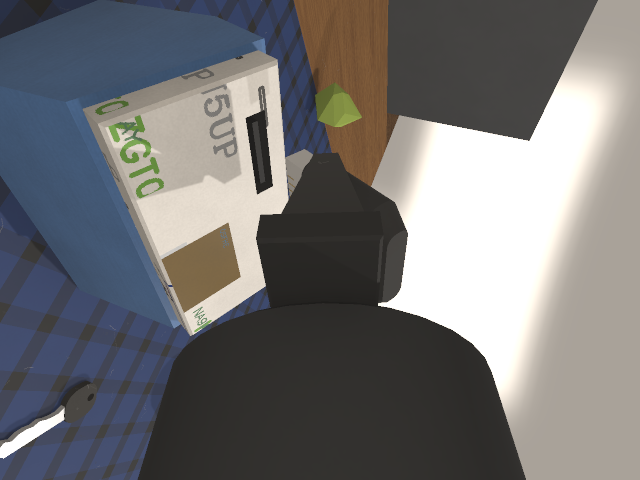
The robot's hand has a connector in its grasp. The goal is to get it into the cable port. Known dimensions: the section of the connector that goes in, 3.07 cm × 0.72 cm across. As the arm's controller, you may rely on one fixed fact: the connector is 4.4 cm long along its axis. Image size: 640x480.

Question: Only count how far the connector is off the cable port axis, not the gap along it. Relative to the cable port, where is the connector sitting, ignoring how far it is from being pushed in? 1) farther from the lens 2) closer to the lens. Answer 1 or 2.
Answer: 1
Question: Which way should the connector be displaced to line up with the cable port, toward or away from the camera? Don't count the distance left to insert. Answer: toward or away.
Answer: toward
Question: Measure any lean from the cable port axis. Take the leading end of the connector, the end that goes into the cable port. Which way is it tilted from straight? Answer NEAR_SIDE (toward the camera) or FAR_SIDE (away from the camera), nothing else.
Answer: FAR_SIDE
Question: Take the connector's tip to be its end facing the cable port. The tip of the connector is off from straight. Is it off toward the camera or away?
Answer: away
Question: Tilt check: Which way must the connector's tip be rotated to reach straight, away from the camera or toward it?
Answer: The tip must be rotated 6° toward the camera.
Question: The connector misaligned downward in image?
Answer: Yes
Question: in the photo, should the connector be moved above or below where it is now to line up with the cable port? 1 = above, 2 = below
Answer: 1
